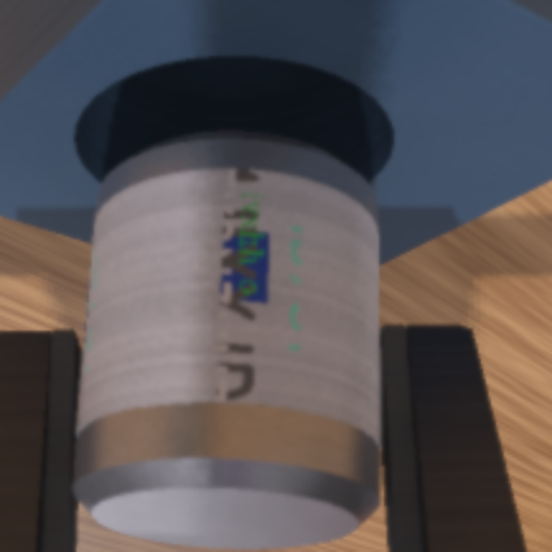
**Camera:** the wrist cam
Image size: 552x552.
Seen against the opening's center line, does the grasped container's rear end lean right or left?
left
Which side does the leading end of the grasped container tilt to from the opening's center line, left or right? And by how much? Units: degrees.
1.6 deg right
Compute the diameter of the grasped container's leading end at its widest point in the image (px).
239
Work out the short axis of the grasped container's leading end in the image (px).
113
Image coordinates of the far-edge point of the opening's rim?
(233, 220)
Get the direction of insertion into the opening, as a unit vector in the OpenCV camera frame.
[0.02, -0.92, 0.39]
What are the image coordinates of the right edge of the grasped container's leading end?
(357, 196)
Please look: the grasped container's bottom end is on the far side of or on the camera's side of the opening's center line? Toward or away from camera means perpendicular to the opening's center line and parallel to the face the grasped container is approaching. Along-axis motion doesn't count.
far side
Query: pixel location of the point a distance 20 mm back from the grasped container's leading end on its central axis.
(230, 375)
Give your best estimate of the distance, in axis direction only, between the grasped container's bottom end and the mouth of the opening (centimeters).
0.21
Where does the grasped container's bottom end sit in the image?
(237, 193)
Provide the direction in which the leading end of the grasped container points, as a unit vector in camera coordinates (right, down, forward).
[0.05, -0.93, 0.38]
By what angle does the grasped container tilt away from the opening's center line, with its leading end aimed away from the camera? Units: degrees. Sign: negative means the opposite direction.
-0.5
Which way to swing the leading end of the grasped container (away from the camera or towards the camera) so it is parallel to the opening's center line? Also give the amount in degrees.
0.5 deg away
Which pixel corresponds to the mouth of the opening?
(233, 148)
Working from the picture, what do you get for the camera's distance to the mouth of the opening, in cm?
12.4 cm
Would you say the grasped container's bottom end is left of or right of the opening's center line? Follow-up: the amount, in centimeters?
0.04 cm right
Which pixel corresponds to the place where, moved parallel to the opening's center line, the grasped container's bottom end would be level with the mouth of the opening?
(237, 175)
